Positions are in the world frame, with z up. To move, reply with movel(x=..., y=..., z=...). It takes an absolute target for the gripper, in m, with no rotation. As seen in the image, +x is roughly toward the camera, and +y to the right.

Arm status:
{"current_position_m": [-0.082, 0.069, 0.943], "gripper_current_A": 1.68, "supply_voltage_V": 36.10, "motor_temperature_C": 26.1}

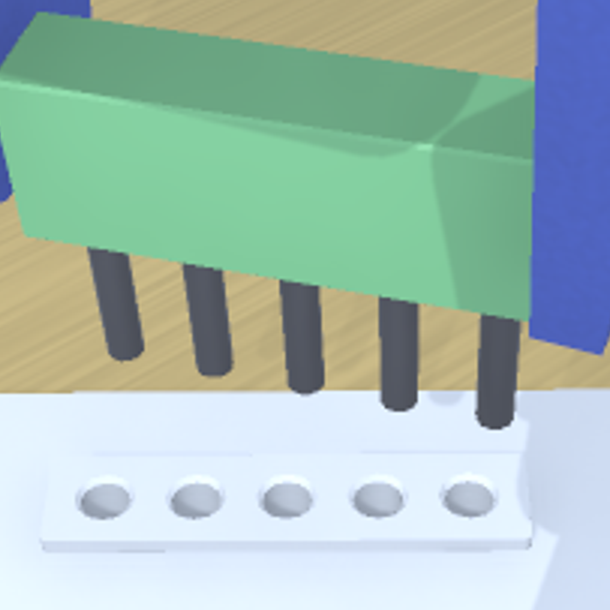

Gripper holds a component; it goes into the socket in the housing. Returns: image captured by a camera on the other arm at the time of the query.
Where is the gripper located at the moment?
[-0.082, 0.069, 0.943]

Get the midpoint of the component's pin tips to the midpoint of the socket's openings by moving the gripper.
movel(x=-0.080, y=0.067, z=0.931)

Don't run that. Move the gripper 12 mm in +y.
movel(x=-0.082, y=0.081, z=0.943)
